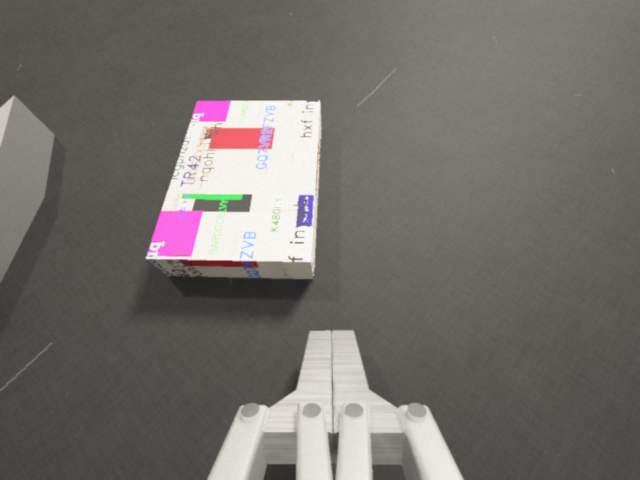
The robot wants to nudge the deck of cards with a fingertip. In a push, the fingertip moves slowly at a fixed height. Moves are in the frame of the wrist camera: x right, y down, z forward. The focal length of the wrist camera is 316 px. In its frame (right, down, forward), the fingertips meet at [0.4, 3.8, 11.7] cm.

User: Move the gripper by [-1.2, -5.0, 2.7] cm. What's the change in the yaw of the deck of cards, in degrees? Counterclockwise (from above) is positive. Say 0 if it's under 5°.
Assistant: 11

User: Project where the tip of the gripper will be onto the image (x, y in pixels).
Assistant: [303, 214]

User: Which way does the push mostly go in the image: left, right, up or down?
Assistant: up

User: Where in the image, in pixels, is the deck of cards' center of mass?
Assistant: [249, 181]

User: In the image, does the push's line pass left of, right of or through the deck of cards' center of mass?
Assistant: Right of it
